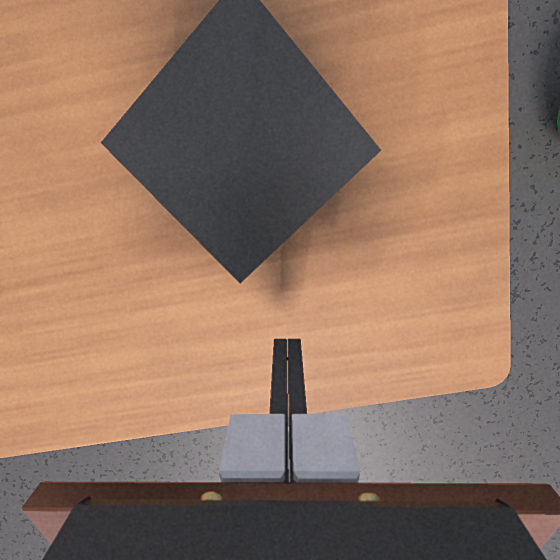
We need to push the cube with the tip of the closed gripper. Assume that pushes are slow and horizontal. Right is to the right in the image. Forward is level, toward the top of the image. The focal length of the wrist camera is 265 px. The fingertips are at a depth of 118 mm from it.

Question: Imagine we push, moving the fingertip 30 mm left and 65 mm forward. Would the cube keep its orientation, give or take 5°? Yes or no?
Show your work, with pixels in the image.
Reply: The push goes from [287, 354] to [212, 202].
In the image, it goes mostly up.
The center of mass is at [252, 167].
The push's line passes left of the center of mass.
Pushing up, left of the center of mass, turns it clockwise.
Answer: No
